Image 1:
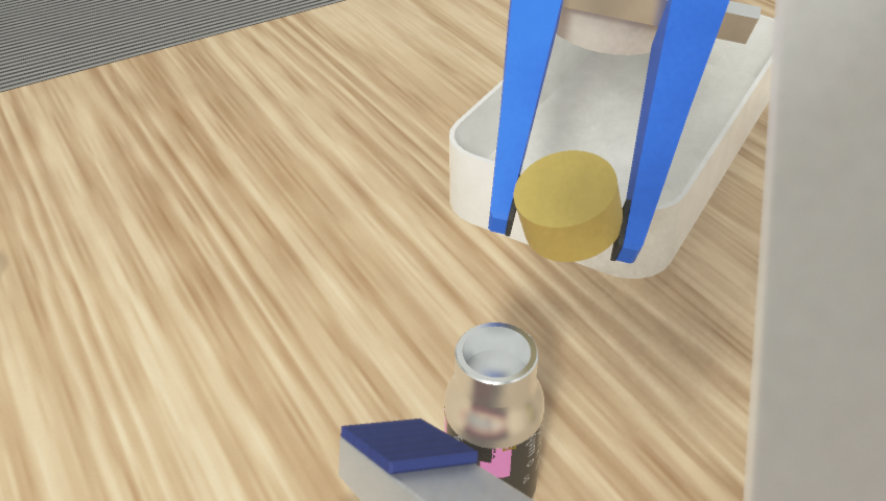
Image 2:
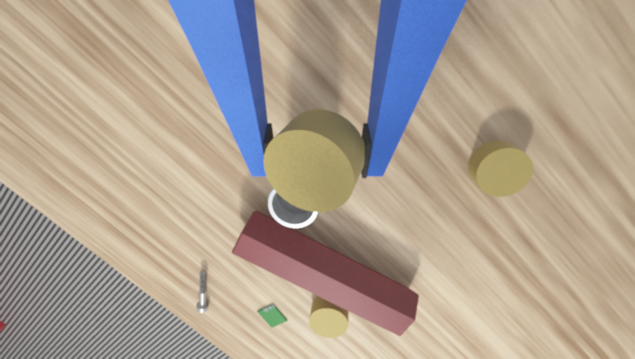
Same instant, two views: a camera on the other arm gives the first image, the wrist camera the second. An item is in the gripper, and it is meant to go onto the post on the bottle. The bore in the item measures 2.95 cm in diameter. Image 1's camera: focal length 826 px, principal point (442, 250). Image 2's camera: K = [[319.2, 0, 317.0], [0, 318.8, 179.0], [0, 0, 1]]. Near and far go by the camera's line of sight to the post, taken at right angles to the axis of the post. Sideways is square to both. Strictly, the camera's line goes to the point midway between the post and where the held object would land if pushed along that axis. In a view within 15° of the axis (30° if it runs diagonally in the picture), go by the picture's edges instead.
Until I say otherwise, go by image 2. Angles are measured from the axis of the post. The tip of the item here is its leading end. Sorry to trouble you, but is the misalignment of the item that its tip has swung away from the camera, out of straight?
No
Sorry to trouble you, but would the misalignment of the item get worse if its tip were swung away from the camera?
No
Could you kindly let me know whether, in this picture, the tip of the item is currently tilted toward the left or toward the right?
The tip is tilted toward the right.
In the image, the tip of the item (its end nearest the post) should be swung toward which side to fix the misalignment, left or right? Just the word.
left
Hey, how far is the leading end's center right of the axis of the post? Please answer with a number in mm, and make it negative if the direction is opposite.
3.5
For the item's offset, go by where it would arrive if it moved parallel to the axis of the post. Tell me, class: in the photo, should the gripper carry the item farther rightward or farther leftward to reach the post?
It should carry it farther leftward.
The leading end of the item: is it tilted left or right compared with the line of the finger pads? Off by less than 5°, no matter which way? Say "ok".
Right
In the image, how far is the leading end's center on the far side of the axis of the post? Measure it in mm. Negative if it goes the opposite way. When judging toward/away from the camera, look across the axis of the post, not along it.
-43.7
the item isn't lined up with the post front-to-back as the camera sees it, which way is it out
forward, toward the camera
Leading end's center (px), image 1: (573, 223)
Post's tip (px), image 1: (496, 351)
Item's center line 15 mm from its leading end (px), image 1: (566, 194)
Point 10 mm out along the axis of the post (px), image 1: (497, 330)
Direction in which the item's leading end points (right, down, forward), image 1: [0.27, 0.62, 0.74]
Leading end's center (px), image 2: (323, 149)
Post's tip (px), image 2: (292, 205)
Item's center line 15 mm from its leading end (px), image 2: (310, 169)
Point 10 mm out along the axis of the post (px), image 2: (289, 214)
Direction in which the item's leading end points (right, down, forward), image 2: [0.33, -0.54, 0.77]
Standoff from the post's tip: 26.5 mm
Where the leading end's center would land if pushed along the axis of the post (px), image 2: (329, 133)
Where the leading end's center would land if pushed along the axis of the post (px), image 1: (566, 279)
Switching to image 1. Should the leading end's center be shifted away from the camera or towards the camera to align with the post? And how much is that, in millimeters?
Towards, 37.9 mm
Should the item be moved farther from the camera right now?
No
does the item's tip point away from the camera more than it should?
yes
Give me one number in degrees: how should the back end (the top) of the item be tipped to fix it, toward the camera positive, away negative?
-11°
